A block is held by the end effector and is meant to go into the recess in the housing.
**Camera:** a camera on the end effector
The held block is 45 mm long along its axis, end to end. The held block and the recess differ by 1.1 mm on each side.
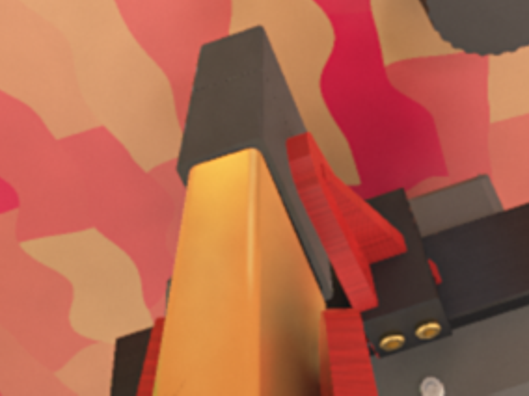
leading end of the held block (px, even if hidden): (260, 239)
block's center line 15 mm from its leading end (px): (260, 327)
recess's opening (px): (258, 235)
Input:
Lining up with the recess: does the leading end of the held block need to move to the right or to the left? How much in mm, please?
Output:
0.4 mm left
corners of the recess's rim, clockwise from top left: (183, 168), (257, 143), (326, 294), (259, 316)
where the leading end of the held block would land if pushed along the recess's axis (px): (261, 189)
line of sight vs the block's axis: 44 degrees
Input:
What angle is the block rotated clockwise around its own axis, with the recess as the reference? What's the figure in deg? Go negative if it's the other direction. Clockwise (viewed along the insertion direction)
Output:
+1
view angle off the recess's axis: 44 degrees
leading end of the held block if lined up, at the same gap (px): (258, 287)
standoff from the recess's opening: 10.9 mm
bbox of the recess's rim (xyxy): [183, 143, 326, 316]
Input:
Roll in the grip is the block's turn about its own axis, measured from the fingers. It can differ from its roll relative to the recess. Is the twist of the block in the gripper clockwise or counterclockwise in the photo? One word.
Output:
counterclockwise
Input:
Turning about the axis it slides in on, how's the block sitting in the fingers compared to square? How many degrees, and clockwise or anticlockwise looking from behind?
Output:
20 degrees anticlockwise
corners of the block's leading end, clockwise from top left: (193, 168), (254, 148), (321, 303), (266, 320)
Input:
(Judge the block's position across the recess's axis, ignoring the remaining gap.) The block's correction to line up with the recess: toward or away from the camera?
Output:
Away
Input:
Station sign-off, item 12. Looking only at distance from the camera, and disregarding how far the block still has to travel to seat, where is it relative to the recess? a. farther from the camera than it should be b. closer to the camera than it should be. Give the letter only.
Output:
b
